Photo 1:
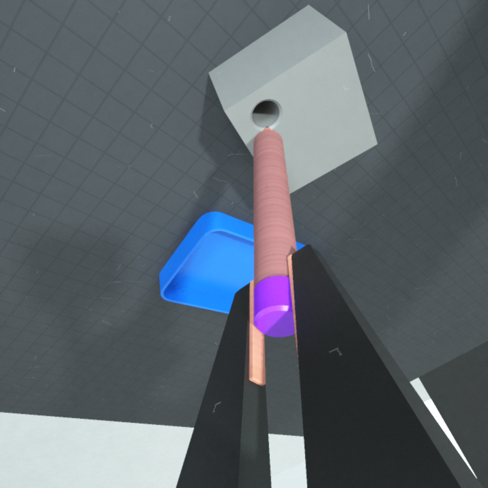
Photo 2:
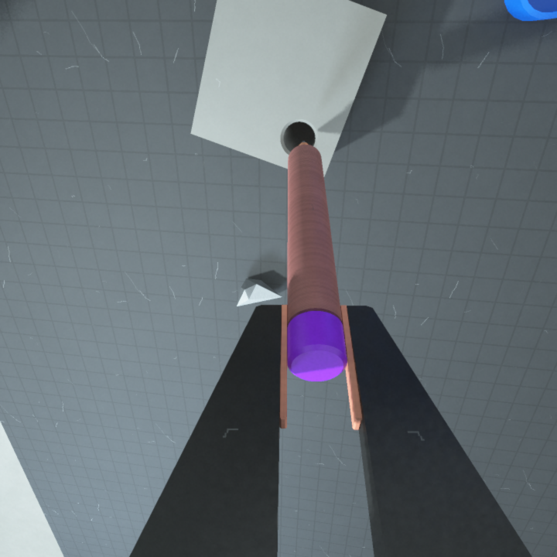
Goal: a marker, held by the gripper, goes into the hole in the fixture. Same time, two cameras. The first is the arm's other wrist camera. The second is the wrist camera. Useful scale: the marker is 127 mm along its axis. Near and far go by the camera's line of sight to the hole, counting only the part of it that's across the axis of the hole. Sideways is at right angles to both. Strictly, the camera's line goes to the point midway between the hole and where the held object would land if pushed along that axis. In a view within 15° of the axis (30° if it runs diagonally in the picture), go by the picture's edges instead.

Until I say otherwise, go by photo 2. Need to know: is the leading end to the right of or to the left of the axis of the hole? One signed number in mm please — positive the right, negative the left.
3.0
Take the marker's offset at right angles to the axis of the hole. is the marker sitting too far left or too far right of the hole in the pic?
too far right
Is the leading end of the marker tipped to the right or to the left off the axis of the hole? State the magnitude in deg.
7° left
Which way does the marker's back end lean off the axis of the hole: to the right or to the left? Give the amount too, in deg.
7° right
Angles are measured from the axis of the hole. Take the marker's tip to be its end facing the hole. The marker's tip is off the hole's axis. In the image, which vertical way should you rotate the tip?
Down
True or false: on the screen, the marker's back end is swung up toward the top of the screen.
False
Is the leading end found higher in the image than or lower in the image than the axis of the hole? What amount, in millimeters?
0.3 mm higher
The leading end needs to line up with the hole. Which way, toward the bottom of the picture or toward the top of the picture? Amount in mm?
0.3 mm down
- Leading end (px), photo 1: (267, 127)
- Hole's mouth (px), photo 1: (266, 115)
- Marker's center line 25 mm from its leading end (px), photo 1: (268, 149)
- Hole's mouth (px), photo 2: (299, 139)
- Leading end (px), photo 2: (303, 142)
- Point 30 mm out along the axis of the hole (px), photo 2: (291, 153)
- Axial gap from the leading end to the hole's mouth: 8.6 mm
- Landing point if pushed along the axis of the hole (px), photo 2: (305, 138)
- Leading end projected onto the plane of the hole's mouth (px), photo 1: (262, 120)
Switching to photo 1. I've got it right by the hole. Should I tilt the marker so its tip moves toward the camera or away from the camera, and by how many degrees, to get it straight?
Tip toward the camera, 10°
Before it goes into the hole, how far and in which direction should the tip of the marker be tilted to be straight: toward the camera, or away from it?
10° toward the camera
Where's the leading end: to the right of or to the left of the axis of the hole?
Left
